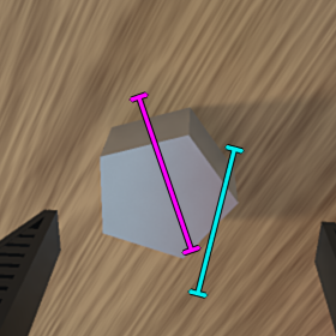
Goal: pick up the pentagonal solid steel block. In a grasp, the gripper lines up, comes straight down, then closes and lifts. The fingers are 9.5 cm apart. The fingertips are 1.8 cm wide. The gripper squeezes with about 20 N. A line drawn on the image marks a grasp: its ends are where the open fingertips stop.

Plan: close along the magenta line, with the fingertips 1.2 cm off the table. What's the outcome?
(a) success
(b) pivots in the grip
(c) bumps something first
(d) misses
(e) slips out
a
